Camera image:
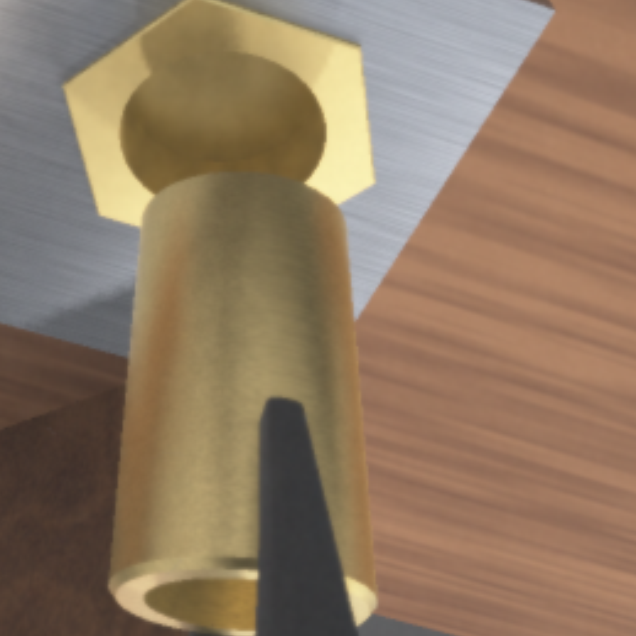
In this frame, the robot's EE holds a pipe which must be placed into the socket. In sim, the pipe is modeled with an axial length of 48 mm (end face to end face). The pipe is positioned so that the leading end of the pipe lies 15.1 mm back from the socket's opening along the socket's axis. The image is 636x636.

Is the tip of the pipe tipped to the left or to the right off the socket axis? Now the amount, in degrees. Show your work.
Tip at (242, 229)
30 mm back along its center line: (242, 440)
If it were straight, that would be at (253, 406)
The difference has a component of 13.1 px to the left
At about 7.98 px/mm, that's 13.1 / 7.98 = 1.6 mm
Its rear end leans asin(1.6 / 30) = 3° that way, so its tip points to the right
Final answer: right, 3°
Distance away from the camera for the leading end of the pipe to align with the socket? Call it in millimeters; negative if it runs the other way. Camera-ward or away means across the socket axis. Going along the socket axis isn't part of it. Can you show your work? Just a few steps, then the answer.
Tip at (242, 229), socket at (222, 137)
Gap along the axis ≈ 15.1 mm
Pushed straight in, it lands at (238, 162)
Its miss has a component of 25.5 px further from the camera
Scale that way ≈ 4.82 px/mm
Offset = 25.5 / 4.82 = 5.3 mm
Final answer: -5.3
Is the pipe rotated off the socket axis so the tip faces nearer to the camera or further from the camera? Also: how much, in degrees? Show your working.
If it were straight, the pipe would be seen about 44° from end-on
It's seen about 60° from end-on
Its rear end leans 60 - 44 = 16° further from the camera, so its tip points nearer to the camera
Final answer: nearer, 16°
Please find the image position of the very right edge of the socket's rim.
(326, 133)
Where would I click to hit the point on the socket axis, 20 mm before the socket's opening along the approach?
(226, 226)
